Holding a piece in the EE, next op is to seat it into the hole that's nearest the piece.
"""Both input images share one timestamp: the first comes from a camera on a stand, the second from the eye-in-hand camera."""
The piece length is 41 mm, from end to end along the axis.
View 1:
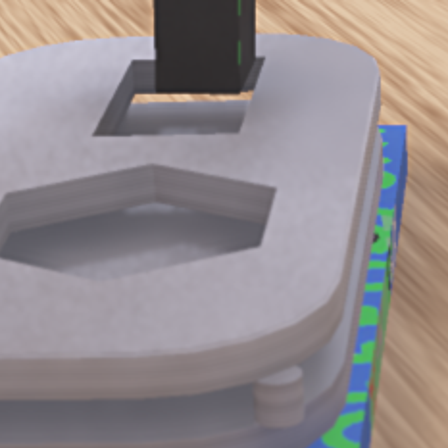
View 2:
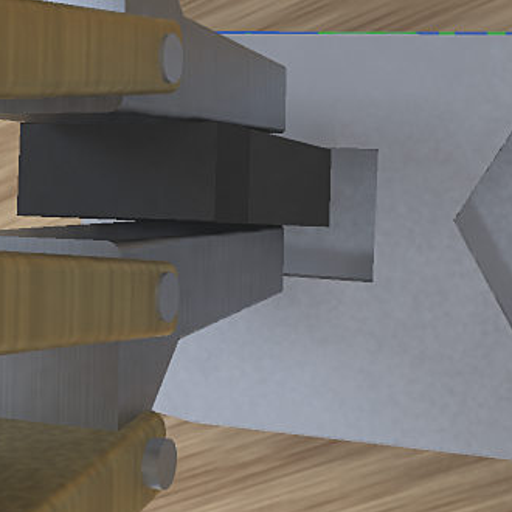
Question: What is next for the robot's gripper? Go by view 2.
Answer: Tilt the piece's rear end 7° right and 3° down in the image, pivoting on its tip. Move the piece 3.2 mm down in the image. Then push it straight in.

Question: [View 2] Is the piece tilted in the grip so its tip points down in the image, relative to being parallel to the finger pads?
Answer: Yes
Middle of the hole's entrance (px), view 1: (182, 94)
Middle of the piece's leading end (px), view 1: (207, 76)
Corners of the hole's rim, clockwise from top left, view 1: (131, 59), (265, 56), (238, 133), (91, 136)
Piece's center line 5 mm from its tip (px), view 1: (207, 37)
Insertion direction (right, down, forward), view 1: [0.05, 0.87, 0.49]
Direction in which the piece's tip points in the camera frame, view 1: [0.00, 0.92, 0.40]
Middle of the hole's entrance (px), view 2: (261, 209)
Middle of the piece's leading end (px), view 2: (246, 186)
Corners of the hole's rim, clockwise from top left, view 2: (156, 141), (378, 149), (372, 282), (151, 266)
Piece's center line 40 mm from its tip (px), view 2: (118, 170)
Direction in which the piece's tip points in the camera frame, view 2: [0.43, 0.06, 0.90]
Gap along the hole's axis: 1.8 mm
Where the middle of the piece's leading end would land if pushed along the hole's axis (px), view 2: (249, 186)
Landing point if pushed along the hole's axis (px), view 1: (208, 89)
